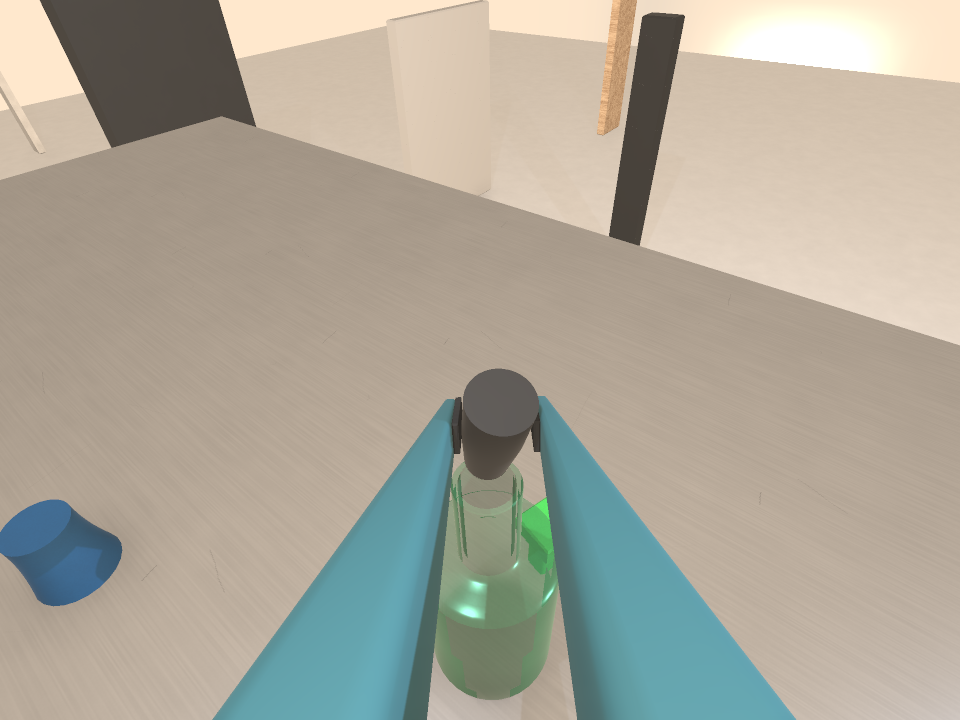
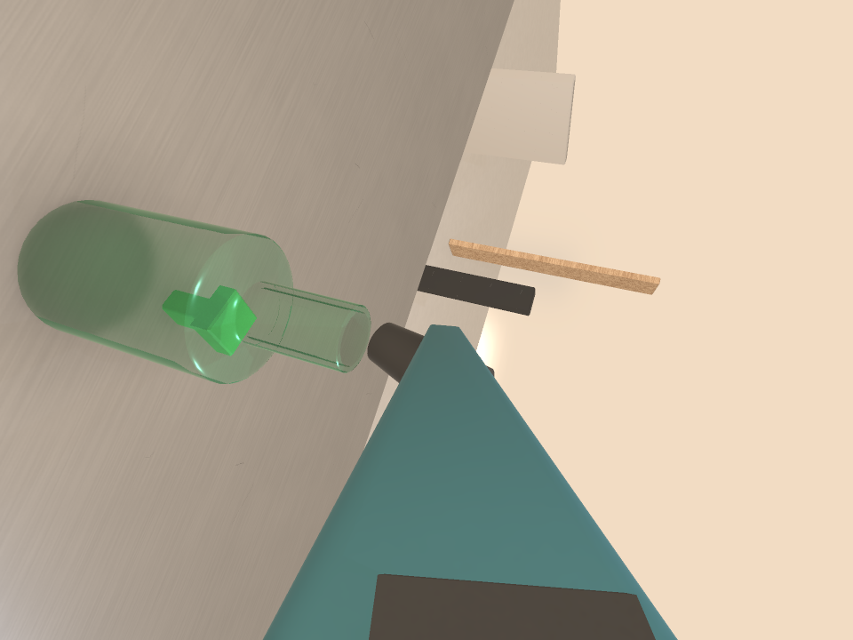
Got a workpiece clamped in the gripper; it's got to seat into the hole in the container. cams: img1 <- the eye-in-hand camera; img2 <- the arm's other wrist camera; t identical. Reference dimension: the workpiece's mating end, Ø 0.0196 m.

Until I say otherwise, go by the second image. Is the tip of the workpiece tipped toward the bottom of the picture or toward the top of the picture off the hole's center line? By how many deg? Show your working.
Tip at [382, 342]
10 mm back along its center line: [403, 354]
If it were straight, that would be at [407, 348]
The difference has a component of 6.5 px toward the bottom of the picture
At about 2.87 px/mm, that's 6.5 / 2.87 = 2.3 mm
Its back end leans asin(2.3 / 10) = 13° that way, so its tip points toward the top of the picture
Final answer: up, 13 deg
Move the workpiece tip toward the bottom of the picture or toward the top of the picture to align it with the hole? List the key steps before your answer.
Tip at [382, 342], hole at [355, 339]
Gap along the axis ≈ 9.0 mm
Pushed straight in, it lands at [360, 336]
Its miss has a component of 4.4 px toward the top of the picture
Scale that way ≈ 2.78 px/mm
Offset = 4.4 / 2.78 = 1.6 mm
Final answer: down
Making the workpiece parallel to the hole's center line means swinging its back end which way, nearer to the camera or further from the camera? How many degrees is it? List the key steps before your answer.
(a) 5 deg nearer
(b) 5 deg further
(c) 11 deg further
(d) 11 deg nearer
If it were straight, the workpiece would be seen about 69° from end-on
It's seen about 58° from end-on
Its back end leans 69 - 58 = 11° nearer to the camera, so its tip points further from the camera
Final answer: c
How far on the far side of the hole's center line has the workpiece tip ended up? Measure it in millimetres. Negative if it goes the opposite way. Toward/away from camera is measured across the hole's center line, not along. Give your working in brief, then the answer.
The second image: tip at [382, 342], hole at [355, 339]
The first image: tip at [486, 457], hole at [487, 482]
Let g be the gap along the axis, d the offset away from the second image's camera, and s the offset downward in the second image
s ≈ -1.6 mm
In the second image it looks 9.6 mm out along the axis: 0.91 g + 0.42 d = 9.6
In the first image it looks 0.2 mm across the axis (right is positive): 0.49 d + 0.87 s = 0.2
Solving: g = 9.0 mm, d = 3.2 mm
Final answer: 3.2
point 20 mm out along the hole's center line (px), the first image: [485, 445]
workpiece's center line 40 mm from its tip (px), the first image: [500, 402]
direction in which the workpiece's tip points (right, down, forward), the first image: [-0.08, 0.54, 0.84]
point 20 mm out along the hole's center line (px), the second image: [406, 353]
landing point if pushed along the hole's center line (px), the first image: [487, 474]
